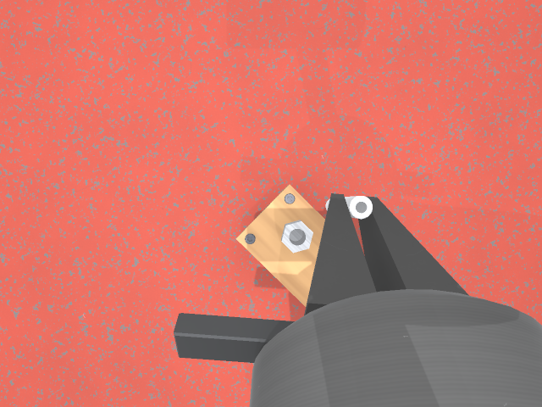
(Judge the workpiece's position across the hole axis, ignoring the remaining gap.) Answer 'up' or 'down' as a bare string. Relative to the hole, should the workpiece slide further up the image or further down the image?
down

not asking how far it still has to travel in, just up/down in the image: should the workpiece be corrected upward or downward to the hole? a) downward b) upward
a

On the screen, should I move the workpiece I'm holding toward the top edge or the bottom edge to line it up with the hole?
bottom

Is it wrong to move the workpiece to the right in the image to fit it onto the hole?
Yes

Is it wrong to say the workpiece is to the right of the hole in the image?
No
